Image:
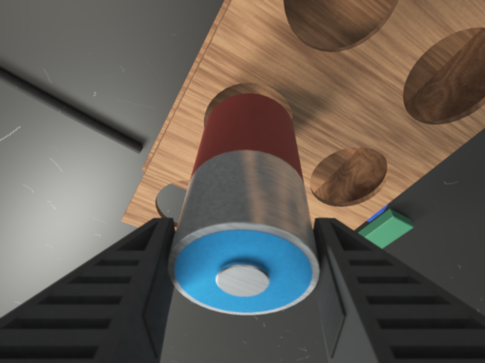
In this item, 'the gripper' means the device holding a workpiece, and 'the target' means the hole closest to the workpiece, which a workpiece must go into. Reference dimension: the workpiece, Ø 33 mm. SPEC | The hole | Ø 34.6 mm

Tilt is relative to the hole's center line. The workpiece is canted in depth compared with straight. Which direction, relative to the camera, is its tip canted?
Away from the camera
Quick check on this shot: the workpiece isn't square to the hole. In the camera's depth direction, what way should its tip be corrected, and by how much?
Toward the camera, 2°
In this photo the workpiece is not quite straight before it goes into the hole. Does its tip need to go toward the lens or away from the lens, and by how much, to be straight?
Toward the lens, 2°
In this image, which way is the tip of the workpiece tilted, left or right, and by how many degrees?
Right, 2 degrees
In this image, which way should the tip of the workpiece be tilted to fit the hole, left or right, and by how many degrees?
Left, 2 degrees
